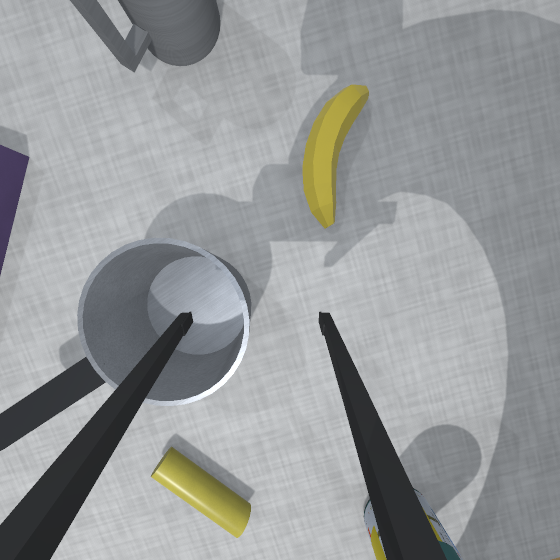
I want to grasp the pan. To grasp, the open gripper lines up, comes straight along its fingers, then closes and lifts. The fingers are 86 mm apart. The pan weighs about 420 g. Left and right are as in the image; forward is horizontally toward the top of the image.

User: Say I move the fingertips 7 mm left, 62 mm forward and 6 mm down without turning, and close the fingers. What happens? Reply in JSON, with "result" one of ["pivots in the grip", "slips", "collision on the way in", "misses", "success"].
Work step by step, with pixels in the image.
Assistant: Open fingertips: (183, 225) and (309, 224)
Their height above the table: 49 mm
Way in: clear.
Between the pads: nothing. They close 2 mm to the side of it.
Answer: {"result": "misses"}
